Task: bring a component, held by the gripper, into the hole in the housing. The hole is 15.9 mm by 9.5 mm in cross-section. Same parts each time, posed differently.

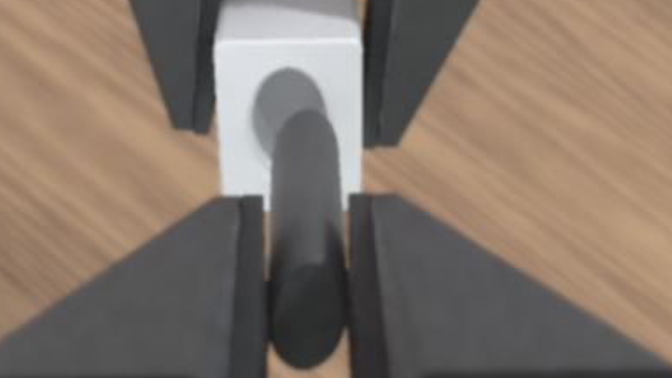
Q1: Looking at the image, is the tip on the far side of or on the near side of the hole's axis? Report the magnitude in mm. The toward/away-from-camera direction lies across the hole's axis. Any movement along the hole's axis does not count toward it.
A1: 0.1 mm to the near side
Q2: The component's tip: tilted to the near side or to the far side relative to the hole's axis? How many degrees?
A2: 0 degrees
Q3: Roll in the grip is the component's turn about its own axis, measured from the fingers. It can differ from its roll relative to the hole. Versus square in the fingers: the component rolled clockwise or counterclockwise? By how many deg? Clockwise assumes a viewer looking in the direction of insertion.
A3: 6 degrees clockwise

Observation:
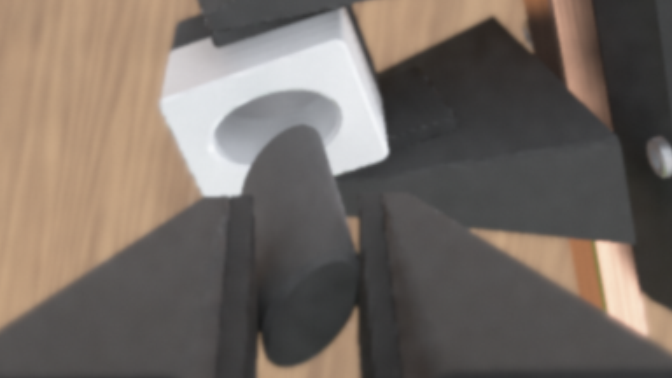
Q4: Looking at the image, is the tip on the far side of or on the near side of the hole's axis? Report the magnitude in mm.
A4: 1.7 mm to the far side
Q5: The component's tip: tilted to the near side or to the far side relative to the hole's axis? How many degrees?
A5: 4 degrees to the far side
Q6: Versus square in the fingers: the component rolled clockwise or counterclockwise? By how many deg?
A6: 30 degrees clockwise

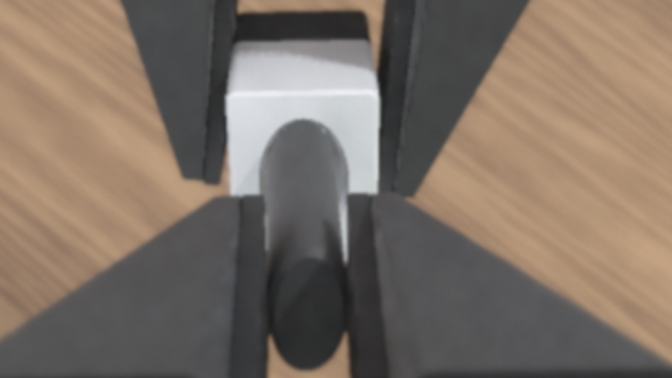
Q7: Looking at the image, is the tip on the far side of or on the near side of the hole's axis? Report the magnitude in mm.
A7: 1.7 mm to the near side
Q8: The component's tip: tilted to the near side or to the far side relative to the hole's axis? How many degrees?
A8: 4 degrees to the far side
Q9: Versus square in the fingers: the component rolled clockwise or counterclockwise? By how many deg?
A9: 3 degrees clockwise
